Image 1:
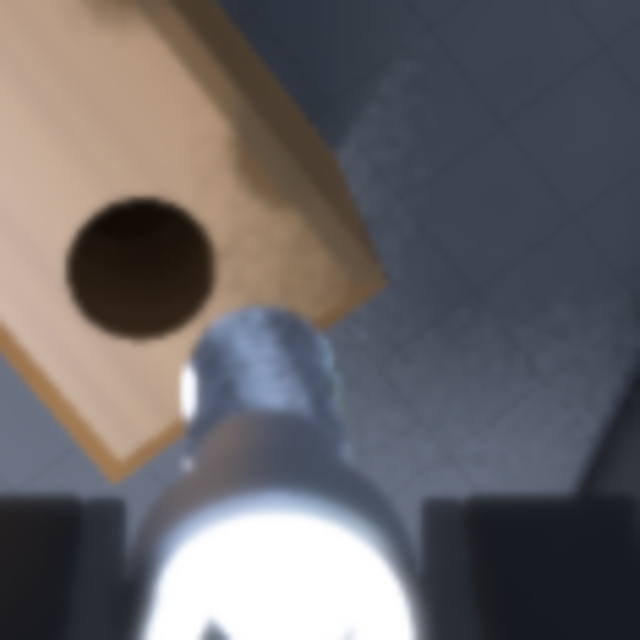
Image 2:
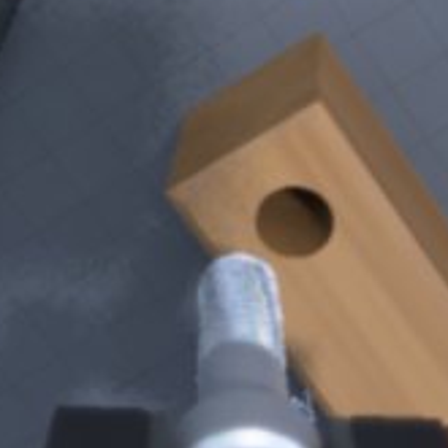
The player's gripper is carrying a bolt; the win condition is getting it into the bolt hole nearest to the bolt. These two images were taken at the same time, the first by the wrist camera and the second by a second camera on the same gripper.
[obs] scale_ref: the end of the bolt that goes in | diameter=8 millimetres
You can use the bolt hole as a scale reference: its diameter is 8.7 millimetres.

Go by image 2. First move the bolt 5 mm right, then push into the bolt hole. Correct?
No. Tilt the bolt's rear end 4.4 degrees left, pivoting on its tip. Then make that move, and slide it straight in.
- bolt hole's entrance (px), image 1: [141, 269]
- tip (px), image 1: [261, 374]
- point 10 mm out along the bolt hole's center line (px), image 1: [151, 327]
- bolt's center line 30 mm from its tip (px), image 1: [272, 596]
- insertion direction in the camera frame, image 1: [-0.10, -0.36, 0.93]
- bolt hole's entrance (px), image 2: [294, 222]
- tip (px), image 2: [237, 287]
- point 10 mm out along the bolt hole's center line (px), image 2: [292, 261]
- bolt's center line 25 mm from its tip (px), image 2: [244, 431]
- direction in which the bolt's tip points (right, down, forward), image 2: [0.03, -0.35, 0.94]
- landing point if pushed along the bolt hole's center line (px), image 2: [246, 217]
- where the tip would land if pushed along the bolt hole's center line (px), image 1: [233, 270]
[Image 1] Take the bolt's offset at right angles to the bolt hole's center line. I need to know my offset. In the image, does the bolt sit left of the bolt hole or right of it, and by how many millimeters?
Right of it, 5 mm
